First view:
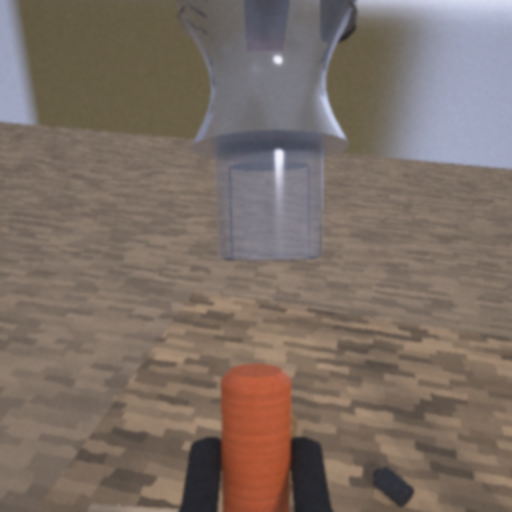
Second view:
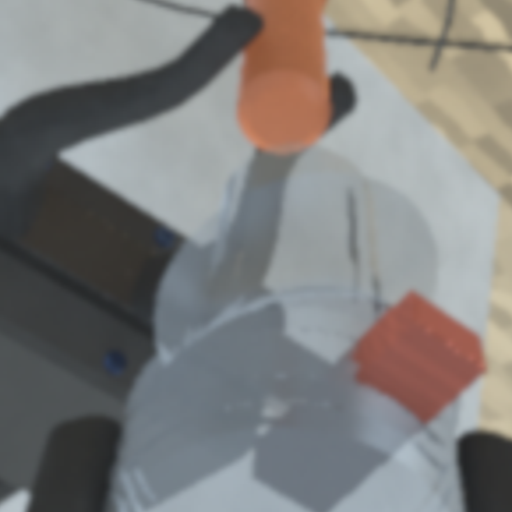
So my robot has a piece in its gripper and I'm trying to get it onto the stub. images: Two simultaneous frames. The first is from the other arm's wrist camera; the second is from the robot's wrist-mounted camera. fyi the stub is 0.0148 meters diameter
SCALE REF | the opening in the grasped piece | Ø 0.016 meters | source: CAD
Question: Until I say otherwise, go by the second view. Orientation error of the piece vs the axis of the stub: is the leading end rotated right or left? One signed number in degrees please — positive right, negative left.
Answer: 1
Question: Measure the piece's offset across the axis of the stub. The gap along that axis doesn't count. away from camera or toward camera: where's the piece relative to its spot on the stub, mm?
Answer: away from camera, 2 mm
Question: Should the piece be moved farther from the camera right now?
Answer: No
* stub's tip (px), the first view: (256, 370)
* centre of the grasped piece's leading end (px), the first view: (270, 257)
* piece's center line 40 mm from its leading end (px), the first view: (267, 49)
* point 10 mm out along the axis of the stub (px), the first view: (256, 323)
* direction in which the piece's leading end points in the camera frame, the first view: [0.02, 0.99, 0.15]
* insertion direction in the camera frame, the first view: [0.00, 0.99, 0.13]
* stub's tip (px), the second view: (283, 118)
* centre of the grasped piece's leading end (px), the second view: (297, 209)
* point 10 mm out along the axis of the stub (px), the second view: (282, 149)
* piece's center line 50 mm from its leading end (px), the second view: (287, 480)
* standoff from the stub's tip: 24 mm
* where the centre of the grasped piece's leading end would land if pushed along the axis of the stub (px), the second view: (297, 129)
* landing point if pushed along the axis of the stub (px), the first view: (270, 370)
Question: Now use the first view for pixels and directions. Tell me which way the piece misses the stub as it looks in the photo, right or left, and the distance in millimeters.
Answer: Right, 3 millimeters
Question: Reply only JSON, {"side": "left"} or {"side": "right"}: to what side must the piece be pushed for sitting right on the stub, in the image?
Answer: {"side": "left"}
